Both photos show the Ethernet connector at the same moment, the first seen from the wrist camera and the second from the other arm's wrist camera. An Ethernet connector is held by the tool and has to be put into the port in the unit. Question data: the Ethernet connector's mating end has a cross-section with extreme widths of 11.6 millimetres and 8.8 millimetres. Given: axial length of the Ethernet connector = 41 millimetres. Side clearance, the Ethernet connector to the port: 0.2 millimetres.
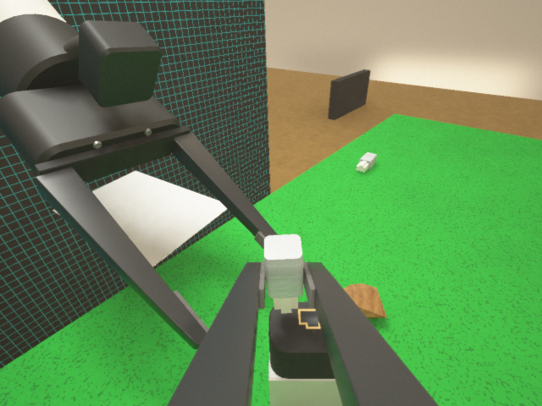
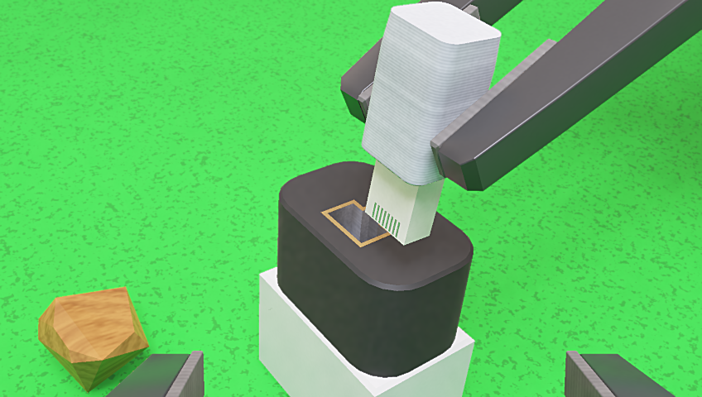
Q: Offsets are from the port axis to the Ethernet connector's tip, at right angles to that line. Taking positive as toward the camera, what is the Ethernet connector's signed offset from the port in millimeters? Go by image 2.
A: +10.9 mm

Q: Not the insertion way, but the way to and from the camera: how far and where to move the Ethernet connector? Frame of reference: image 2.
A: 10.9 mm farther from the camera

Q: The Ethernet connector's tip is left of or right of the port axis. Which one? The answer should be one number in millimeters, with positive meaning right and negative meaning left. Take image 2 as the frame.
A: 7.9

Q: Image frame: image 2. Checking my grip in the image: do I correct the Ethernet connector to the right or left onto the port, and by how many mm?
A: Left, 7.9 mm

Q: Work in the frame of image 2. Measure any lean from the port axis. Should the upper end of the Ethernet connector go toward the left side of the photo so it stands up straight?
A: Yes

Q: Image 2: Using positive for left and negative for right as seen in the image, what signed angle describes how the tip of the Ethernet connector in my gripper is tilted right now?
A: 4.9°

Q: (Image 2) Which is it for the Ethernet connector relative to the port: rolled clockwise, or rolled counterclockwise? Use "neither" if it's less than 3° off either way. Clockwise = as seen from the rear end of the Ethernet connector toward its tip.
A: neither

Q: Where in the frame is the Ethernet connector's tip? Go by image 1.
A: [285, 303]

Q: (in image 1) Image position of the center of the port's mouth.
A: [312, 316]

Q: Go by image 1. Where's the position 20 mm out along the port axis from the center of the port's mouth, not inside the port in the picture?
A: [314, 290]

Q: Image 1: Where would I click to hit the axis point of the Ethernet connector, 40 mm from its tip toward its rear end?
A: [282, 248]

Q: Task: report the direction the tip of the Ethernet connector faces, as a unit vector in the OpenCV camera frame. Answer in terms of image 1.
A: [0.06, 0.78, 0.62]

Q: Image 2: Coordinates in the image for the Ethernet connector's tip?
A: [396, 224]

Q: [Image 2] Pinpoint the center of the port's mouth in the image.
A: [357, 222]

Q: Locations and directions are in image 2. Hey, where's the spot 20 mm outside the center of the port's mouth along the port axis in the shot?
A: [365, 141]

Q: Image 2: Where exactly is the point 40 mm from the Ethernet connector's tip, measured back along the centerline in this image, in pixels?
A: [443, 29]

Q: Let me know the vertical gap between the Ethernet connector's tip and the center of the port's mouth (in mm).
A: 8.8 mm

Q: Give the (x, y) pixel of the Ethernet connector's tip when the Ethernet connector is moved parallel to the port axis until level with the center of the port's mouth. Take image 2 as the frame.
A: [391, 259]

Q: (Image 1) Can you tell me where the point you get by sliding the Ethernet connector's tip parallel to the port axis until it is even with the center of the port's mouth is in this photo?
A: [285, 314]
